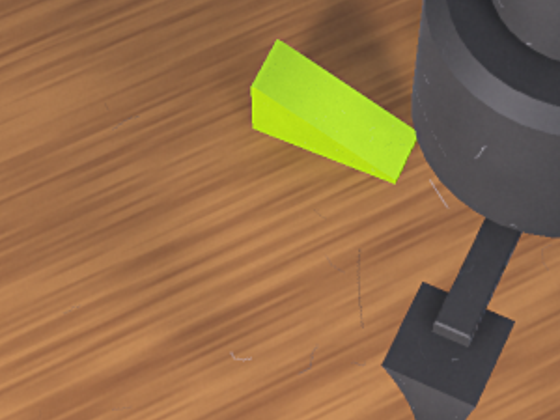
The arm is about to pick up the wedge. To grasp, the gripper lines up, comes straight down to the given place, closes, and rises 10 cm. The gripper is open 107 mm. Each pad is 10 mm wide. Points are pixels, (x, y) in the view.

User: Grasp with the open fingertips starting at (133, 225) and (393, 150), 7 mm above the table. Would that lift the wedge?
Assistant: No.
